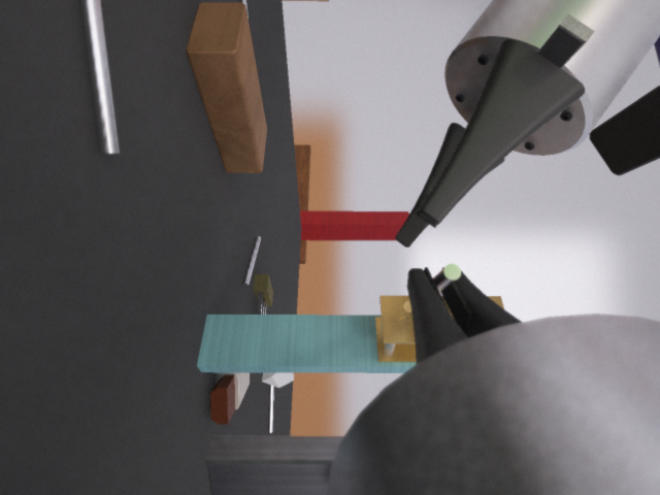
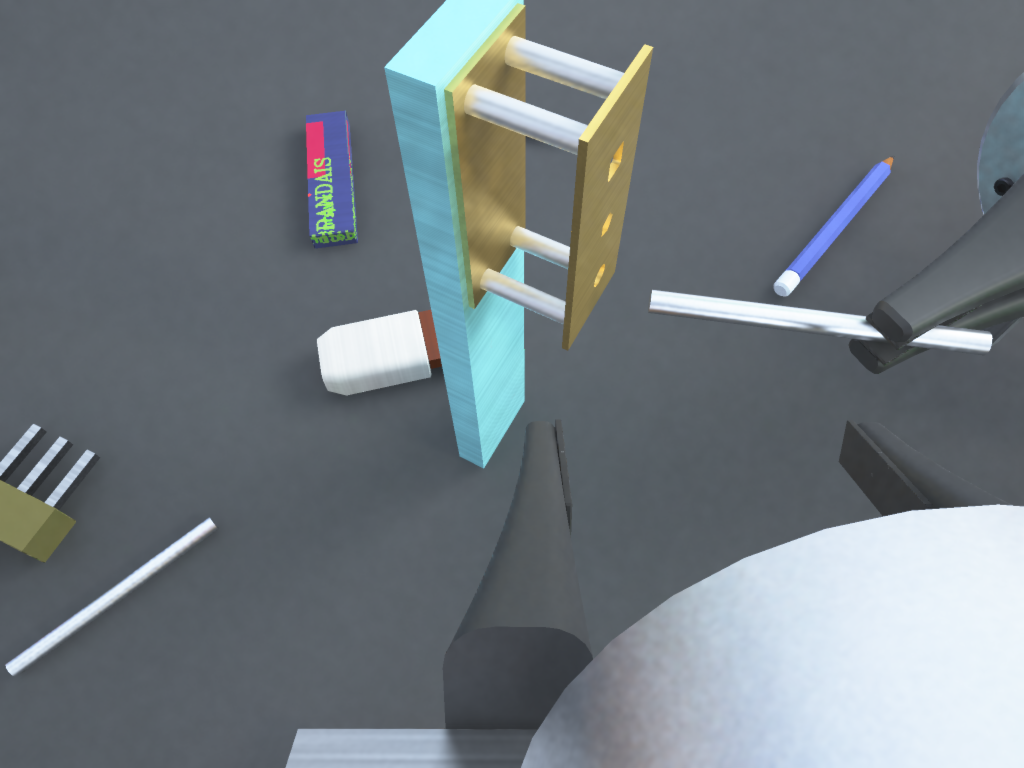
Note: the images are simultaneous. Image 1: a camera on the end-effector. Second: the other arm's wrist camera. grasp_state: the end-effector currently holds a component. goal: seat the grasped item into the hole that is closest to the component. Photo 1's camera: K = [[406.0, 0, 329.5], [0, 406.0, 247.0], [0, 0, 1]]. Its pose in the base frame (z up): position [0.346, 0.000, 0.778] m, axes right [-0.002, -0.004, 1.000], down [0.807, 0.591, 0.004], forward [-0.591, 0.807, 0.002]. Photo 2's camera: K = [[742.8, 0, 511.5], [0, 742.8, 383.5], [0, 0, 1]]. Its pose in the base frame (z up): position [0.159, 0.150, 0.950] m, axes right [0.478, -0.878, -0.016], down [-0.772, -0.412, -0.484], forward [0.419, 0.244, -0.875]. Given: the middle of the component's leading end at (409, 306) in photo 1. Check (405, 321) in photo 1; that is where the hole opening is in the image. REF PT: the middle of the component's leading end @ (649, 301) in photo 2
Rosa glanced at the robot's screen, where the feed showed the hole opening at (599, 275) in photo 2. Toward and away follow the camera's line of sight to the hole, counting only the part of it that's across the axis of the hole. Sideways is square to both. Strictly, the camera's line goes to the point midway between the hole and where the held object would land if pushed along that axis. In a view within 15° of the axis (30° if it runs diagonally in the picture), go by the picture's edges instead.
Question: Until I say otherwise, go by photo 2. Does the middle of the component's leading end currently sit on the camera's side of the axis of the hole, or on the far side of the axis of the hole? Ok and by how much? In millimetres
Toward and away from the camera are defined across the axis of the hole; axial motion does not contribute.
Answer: camera's side, 1 mm

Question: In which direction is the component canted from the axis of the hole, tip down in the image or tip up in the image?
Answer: down

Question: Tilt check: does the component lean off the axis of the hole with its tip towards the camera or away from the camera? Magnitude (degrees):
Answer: towards, 12 degrees

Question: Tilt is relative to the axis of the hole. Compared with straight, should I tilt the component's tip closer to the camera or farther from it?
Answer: Farther from the camera.

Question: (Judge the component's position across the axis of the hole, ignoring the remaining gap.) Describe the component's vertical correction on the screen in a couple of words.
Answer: Move it up

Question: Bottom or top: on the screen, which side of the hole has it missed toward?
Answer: bottom
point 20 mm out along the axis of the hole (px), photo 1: (412, 301)
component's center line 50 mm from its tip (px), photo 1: (435, 285)
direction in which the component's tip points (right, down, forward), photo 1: [0.00, 0.29, 0.96]
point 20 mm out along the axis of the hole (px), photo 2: (683, 310)
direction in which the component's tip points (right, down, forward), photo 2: [-0.99, -0.14, 0.09]
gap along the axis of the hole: 13 mm
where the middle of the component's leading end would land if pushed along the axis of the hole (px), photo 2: (597, 279)
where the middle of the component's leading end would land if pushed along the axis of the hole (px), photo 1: (405, 319)

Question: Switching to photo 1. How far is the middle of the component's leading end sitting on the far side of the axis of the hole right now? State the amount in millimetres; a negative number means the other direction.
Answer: 1
